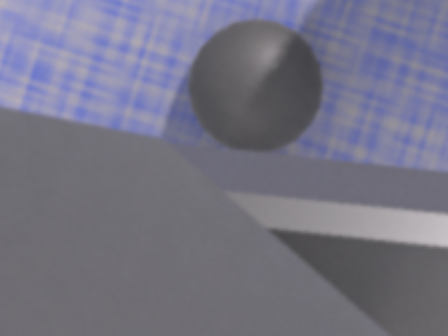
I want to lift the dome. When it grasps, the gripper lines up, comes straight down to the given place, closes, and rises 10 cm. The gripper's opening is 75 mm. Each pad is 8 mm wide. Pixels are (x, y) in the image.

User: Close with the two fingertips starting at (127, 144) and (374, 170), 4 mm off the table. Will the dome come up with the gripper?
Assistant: No.
